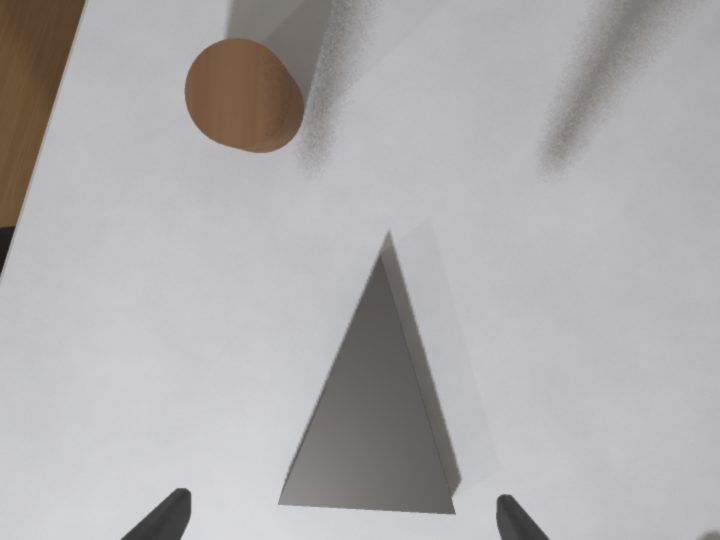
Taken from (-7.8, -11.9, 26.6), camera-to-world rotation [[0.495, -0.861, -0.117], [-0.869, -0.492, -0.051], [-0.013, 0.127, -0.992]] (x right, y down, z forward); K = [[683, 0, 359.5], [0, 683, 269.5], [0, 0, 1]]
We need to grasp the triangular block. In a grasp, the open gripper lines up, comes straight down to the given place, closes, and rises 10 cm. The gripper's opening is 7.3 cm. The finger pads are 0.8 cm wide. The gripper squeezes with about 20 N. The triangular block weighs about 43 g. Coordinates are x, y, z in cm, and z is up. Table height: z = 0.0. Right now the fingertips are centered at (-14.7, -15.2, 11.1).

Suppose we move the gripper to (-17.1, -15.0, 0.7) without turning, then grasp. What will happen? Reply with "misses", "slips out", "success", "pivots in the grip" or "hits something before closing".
hits something before closing

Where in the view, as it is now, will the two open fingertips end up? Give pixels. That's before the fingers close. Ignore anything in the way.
(226, 428) and (411, 432)
